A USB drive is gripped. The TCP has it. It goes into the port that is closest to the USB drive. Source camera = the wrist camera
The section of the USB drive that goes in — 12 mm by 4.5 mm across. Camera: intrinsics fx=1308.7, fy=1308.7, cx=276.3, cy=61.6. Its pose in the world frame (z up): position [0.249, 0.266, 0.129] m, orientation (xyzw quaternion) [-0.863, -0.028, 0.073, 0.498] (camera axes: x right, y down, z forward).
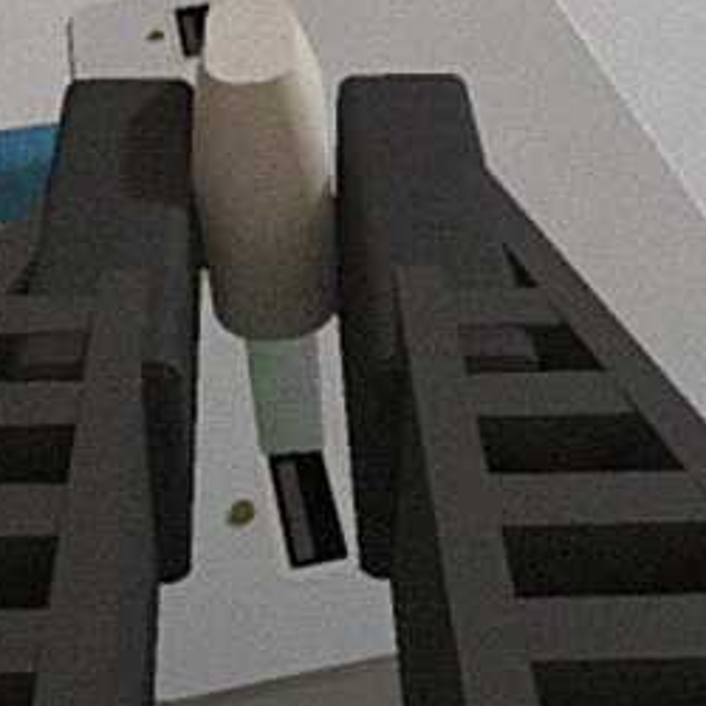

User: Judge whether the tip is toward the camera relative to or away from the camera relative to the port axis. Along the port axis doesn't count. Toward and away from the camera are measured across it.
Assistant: Toward

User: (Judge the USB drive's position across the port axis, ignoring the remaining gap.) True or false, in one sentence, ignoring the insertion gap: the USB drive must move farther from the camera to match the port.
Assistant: True, it must move farther from the camera.

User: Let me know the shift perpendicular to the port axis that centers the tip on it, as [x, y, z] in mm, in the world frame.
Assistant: [-0.5, 3.6, 0.3]

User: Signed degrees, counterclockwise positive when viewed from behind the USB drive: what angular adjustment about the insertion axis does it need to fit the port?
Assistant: +8

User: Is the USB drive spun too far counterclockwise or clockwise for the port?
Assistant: Clockwise

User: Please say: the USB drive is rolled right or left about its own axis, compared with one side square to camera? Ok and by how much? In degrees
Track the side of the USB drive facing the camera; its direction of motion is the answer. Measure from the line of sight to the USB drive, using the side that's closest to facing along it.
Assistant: Left, 3°

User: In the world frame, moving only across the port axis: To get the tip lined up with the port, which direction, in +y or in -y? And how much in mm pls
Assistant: +y, 3.6 mm
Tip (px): (289, 387)
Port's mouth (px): (305, 500)
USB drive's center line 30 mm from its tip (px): (249, 40)
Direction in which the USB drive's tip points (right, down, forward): [0.08, 0.82, 0.56]
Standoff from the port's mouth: 17.6 mm
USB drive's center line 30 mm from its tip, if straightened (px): (249, 40)
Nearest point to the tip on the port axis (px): (288, 349)
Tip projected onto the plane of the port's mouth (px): (307, 538)
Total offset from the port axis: 3.6 mm
